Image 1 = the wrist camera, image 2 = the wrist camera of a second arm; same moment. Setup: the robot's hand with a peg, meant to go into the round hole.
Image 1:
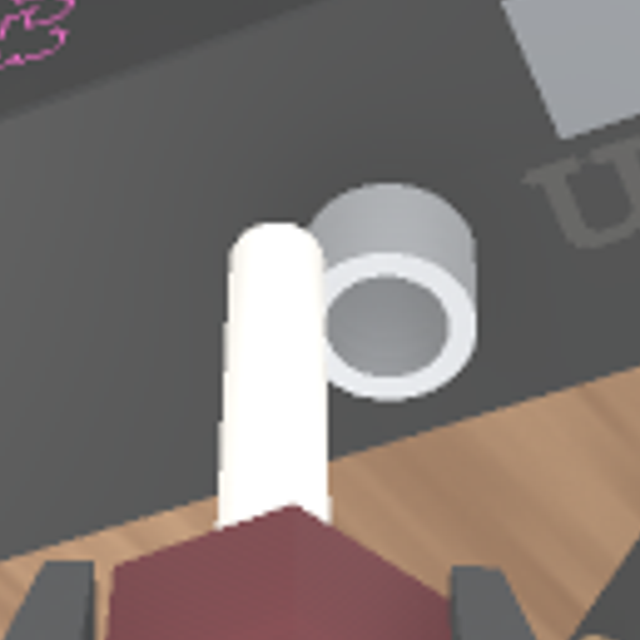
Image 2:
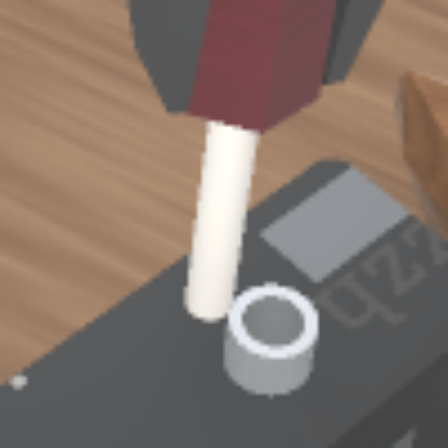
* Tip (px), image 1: x=277, y=263
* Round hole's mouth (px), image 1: x=387, y=327
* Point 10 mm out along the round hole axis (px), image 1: x=384, y=425
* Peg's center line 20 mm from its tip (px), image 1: x=274, y=446
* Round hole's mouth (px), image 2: x=273, y=321
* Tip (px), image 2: x=208, y=302
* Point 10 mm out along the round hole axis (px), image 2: x=282, y=271
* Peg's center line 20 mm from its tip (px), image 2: x=224, y=190
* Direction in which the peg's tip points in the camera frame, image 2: [-0.06, 0.73, 0.68]
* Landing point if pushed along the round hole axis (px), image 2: x=208, y=304
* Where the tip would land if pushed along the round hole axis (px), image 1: x=277, y=260

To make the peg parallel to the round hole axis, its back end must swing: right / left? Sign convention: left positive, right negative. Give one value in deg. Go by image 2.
0

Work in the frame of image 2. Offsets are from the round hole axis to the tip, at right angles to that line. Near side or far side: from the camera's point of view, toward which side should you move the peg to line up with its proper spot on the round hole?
Near side

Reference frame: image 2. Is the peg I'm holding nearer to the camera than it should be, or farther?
It's farther than it should be.

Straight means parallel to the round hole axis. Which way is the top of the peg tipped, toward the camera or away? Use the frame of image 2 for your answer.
away

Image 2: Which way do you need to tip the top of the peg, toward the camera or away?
toward
